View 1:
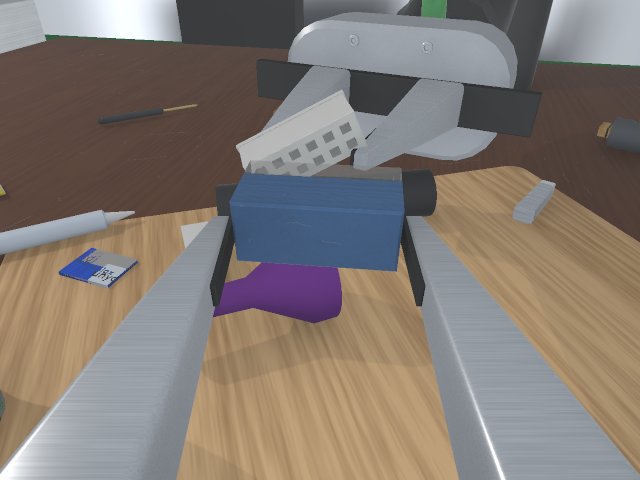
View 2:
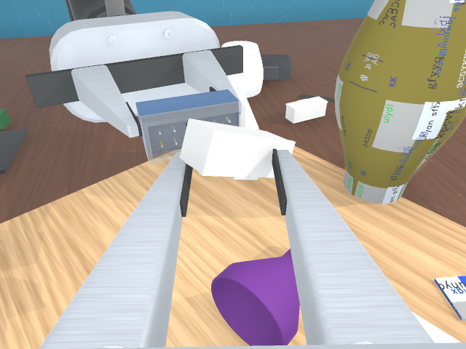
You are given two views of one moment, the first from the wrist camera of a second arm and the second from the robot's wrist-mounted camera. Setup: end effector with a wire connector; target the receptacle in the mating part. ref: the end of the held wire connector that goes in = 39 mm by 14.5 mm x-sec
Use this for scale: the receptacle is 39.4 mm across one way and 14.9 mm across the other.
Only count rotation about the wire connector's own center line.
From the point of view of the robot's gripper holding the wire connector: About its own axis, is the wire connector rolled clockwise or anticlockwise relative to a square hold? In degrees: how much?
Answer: Clockwise, 21 degrees

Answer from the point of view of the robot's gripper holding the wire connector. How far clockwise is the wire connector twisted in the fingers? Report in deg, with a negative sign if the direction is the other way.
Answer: 21

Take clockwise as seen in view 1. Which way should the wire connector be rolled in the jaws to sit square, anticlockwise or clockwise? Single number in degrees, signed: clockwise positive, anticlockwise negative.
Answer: 21

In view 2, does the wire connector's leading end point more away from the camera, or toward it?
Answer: Away
